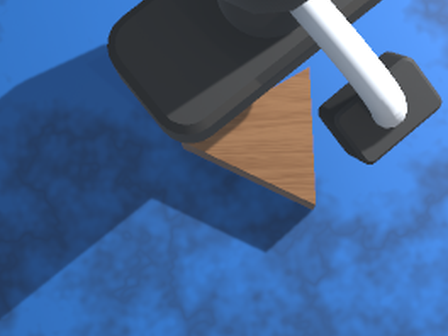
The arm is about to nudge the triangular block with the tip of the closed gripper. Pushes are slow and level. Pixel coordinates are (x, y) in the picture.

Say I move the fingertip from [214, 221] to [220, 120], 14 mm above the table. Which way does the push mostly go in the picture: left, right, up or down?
up

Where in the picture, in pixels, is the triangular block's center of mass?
[268, 141]

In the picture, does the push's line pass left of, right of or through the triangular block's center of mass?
Left of it

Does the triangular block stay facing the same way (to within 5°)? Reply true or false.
false
